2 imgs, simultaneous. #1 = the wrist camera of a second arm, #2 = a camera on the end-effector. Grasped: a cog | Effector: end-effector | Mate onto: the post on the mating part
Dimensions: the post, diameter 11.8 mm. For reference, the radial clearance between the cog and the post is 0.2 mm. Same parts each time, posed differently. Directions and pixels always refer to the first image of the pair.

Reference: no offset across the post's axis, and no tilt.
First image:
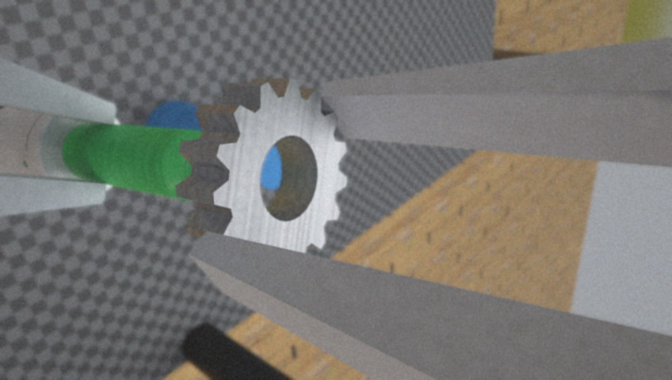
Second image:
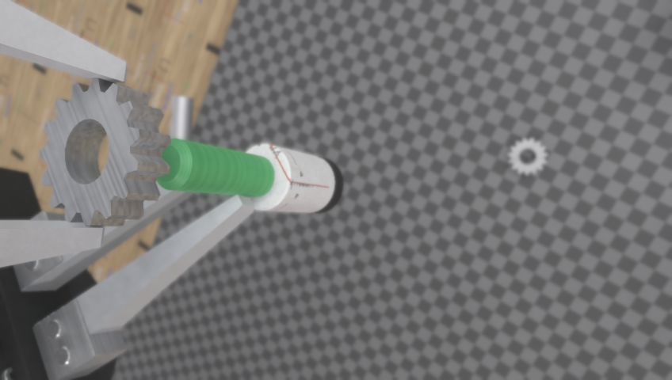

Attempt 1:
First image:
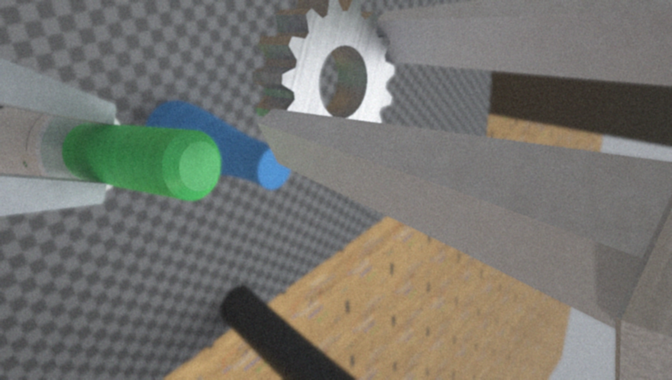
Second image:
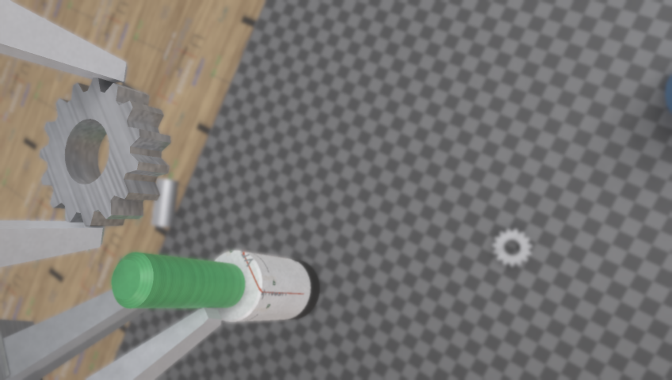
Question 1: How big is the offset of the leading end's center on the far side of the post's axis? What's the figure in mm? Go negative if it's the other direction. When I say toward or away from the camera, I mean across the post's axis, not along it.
+18.2
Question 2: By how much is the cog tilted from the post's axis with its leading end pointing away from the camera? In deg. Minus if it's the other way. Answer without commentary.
+6
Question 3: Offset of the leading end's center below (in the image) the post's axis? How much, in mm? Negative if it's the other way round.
-15.6
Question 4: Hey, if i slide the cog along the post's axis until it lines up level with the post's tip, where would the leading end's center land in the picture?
[279, 80]
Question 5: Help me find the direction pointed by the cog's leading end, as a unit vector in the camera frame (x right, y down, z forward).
[-0.73, -0.22, 0.65]
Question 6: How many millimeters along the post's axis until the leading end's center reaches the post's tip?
8.3 mm

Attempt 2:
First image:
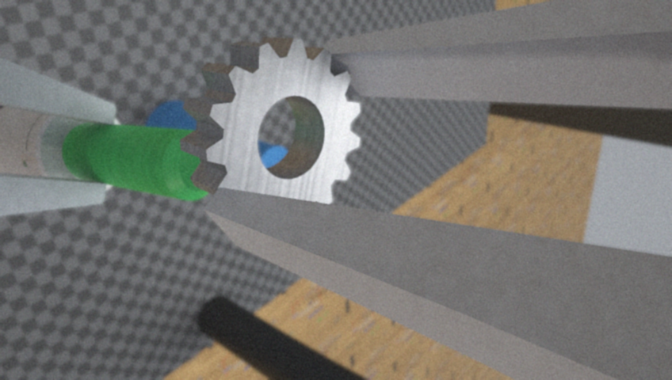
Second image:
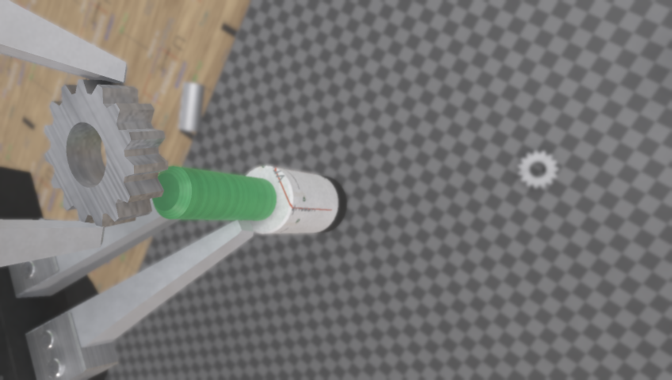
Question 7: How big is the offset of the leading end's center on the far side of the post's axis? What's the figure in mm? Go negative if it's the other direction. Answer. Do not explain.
+2.8
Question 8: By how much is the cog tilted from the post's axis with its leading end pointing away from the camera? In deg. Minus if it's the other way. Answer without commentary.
+10
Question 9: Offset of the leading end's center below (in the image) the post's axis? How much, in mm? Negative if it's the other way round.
-6.7
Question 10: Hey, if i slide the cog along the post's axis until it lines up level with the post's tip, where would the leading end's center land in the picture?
[216, 127]
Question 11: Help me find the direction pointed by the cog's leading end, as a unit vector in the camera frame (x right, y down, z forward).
[-0.68, -0.24, 0.70]
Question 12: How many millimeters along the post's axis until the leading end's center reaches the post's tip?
10.9 mm
